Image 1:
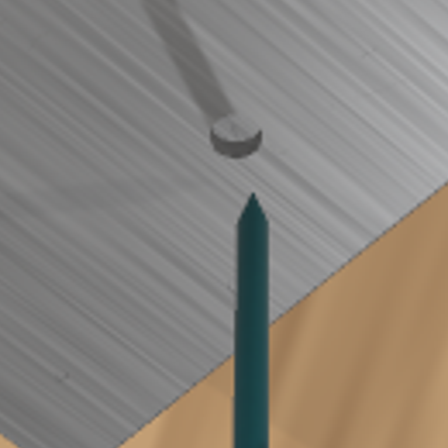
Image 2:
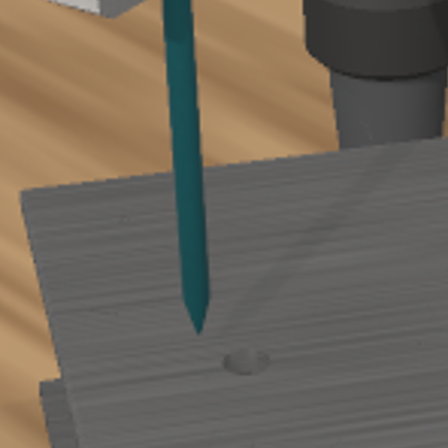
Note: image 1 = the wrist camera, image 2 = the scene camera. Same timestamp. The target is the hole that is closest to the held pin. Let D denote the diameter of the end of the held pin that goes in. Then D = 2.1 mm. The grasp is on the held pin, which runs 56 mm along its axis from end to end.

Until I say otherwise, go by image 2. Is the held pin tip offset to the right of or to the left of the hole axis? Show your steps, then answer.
Tip at x=198, y=333, hole at x=246, y=362
Gap along the axis ≈ 2.0 mm
Pushed straight in, it lands at x=200, y=357
Its miss has a component of 45.7 px to the left
Scale that way ≈ 13.44 px/mm
Offset = 45.7 / 13.44 = 3.4 mm
Final answer: left

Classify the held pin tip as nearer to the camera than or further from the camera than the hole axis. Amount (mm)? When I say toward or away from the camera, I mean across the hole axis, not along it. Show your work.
Image 2: tip at x=198, y=333, hole at x=246, y=362
Image 1: tip at x=252, y=195, hole at x=235, y=137
Let g be the gap along the axis, d the offset away from image 2's camera, and s the offset to the right in image 2
s ≈ -3.4 mm
In image 2 it looks 2.3 mm out along the axis: 0.85 g + 0.53 d + 0.01 s = 2.3
In image 1 it looks 1.3 mm across the axis (right is positive): -0.78 d - 0.63 s = 1.3
Solving: g = 2.1 mm, d = 1.1 mm
Final answer: 1.1 mm further
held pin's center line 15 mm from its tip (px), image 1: x=251, y=343
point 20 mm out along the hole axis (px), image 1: x=231, y=333
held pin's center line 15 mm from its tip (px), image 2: x=187, y=155
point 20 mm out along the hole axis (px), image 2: x=233, y=122
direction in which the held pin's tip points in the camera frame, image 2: [0.01, 0.86, 0.50]
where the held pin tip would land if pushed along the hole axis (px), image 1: x=253, y=177
